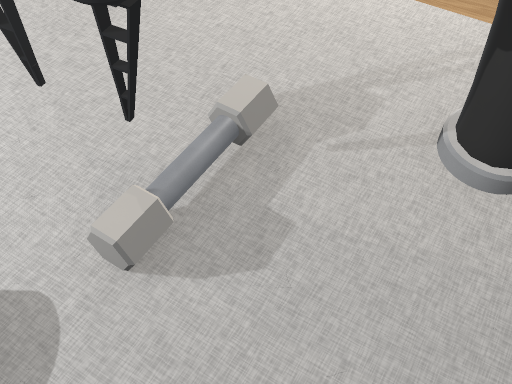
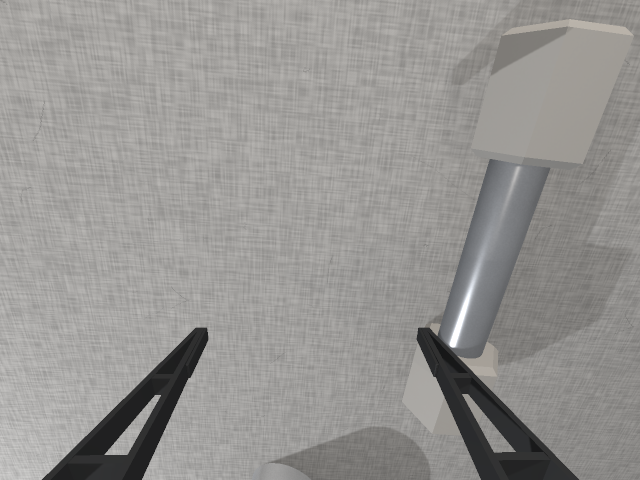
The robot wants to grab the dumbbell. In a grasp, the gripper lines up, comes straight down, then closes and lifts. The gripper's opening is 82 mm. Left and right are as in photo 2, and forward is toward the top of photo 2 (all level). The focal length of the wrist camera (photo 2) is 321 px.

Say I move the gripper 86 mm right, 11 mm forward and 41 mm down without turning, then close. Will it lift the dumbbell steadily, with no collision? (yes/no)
yes
